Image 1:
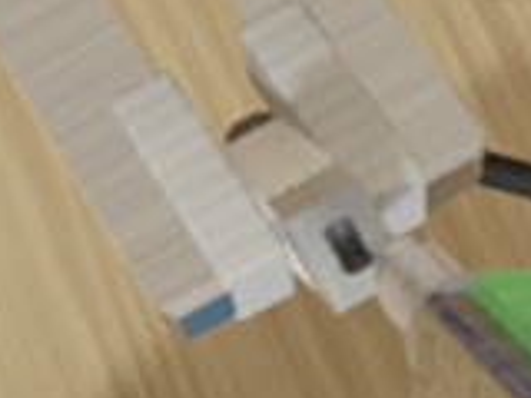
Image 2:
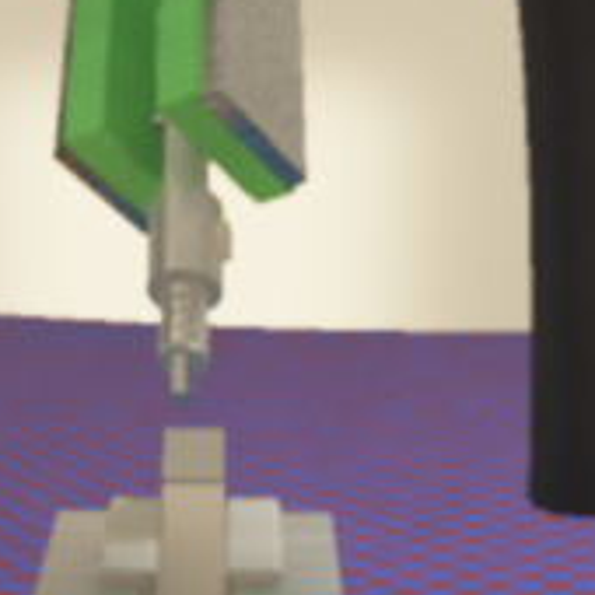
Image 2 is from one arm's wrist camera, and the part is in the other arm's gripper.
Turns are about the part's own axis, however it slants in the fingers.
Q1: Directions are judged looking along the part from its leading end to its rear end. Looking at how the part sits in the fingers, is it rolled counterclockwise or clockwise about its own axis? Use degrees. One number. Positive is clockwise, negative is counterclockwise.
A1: 24
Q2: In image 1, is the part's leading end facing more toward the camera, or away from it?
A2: away
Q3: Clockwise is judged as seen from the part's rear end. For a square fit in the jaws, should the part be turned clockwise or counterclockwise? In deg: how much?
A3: 24 deg clockwise
